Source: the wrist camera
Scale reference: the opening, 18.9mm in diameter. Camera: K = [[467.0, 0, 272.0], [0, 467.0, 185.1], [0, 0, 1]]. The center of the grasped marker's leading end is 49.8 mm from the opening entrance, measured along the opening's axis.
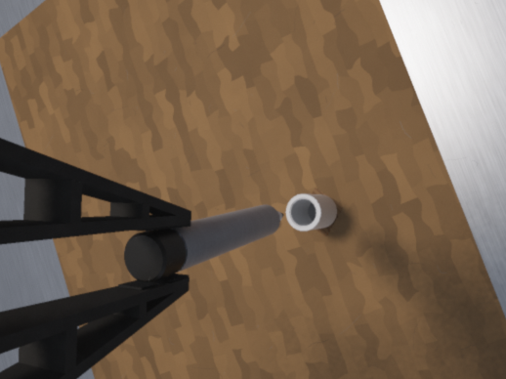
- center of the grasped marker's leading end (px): [282, 214]
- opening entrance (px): [303, 212]
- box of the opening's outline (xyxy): [290, 199, 315, 225]
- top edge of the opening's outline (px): [302, 199]
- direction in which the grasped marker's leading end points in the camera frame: [0.35, -0.05, 0.93]
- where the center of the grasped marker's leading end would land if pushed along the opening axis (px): [309, 212]
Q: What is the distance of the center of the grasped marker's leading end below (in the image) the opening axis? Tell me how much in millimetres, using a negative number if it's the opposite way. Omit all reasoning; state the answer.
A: 0.5
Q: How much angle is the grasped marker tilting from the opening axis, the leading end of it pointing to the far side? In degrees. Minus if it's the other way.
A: 2.4
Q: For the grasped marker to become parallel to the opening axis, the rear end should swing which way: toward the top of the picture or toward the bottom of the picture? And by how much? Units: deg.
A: up, 4.5 degrees
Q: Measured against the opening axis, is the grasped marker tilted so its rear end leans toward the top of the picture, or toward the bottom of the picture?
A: down
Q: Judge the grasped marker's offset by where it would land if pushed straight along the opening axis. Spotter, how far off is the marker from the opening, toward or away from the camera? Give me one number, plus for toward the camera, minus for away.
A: +4.5 mm
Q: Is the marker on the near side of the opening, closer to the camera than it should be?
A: Yes
